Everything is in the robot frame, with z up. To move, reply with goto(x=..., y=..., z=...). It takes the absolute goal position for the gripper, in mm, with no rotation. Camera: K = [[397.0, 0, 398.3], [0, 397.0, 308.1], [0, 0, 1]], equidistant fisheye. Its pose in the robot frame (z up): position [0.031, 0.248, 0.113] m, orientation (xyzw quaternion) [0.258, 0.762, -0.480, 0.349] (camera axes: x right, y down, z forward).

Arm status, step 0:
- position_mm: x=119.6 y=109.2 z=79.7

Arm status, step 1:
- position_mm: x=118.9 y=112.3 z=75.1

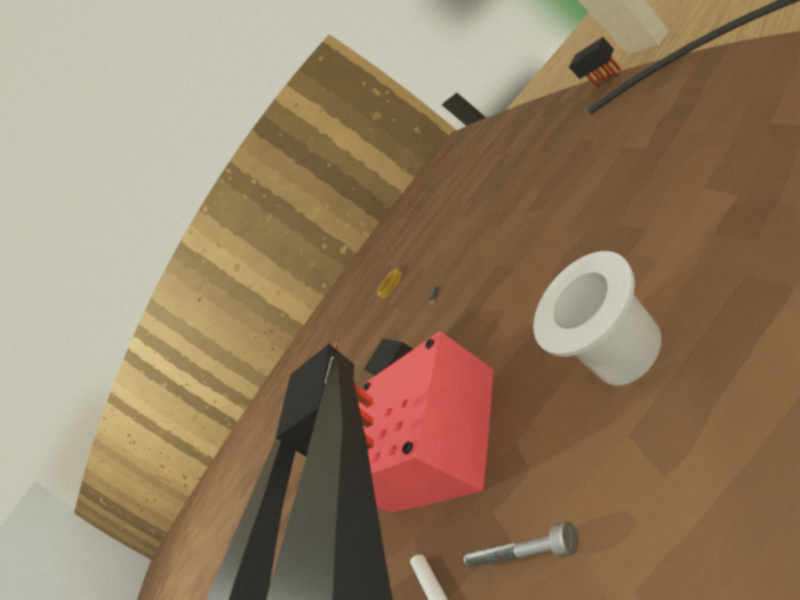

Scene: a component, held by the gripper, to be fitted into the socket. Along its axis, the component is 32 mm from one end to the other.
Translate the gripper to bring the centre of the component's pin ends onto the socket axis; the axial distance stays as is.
goto(x=114.8, y=107.0, z=75.1)
